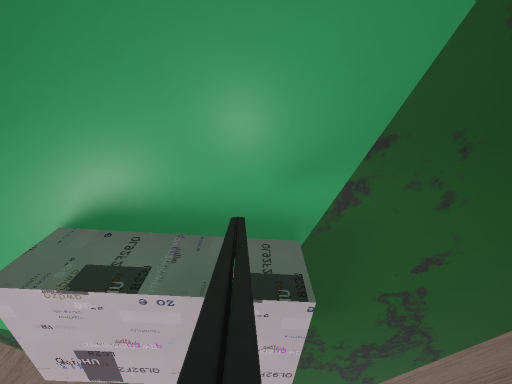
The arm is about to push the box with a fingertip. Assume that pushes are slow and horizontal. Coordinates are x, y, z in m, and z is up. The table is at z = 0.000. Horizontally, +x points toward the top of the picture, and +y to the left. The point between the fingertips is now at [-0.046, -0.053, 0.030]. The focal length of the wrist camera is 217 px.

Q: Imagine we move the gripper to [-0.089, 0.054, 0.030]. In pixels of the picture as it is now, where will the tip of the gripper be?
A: [83, 273]

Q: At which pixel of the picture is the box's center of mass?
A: [175, 308]

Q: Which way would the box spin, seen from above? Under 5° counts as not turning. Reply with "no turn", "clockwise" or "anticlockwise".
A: anticlockwise
